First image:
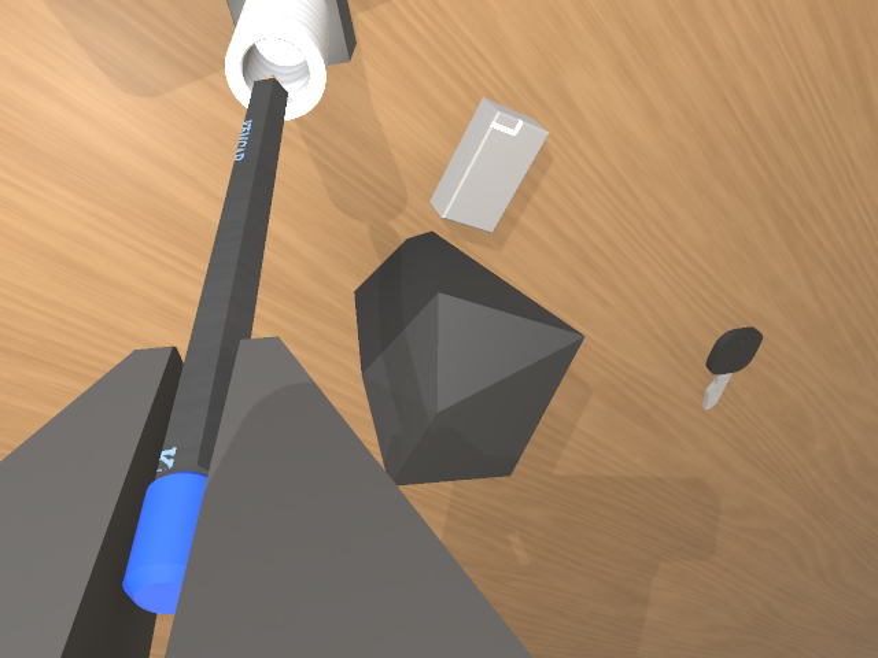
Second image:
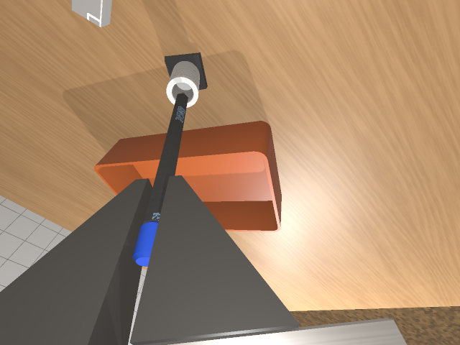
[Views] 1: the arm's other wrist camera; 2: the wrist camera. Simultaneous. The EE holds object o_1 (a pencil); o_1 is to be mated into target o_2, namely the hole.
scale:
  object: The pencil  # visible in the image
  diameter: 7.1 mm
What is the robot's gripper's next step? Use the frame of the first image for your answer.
It's lined up and straight, so slide it straight in.
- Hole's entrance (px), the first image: (276, 73)
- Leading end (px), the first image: (273, 76)
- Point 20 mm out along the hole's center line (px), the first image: (266, 120)
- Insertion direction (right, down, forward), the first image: [-0.08, -0.67, 0.74]
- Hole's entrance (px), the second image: (182, 93)
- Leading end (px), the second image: (183, 92)
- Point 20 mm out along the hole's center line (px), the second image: (179, 108)
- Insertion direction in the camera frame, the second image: [-0.07, -0.67, 0.74]
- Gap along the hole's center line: 0.2 mm
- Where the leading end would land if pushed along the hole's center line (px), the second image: (183, 92)
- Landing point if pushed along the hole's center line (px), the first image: (273, 76)
